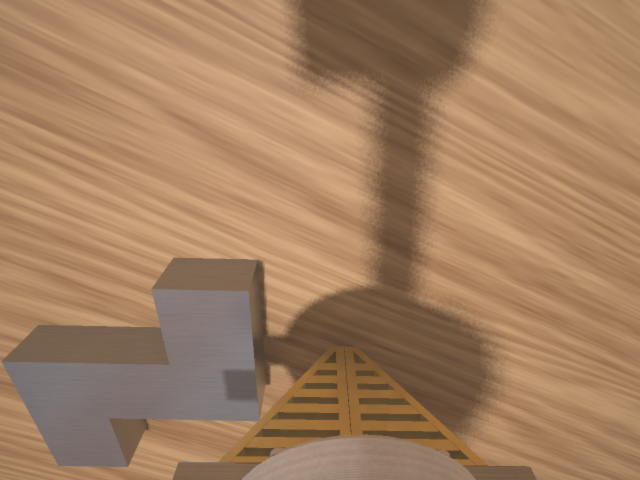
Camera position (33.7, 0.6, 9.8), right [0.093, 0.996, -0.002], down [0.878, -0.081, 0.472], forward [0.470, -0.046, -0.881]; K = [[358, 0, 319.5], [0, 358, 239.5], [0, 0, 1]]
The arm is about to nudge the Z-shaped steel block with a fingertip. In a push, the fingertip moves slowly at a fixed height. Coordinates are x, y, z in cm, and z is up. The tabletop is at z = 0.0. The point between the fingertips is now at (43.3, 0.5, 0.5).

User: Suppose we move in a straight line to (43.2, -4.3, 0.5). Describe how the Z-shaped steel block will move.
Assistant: It slides along with almost no turn.
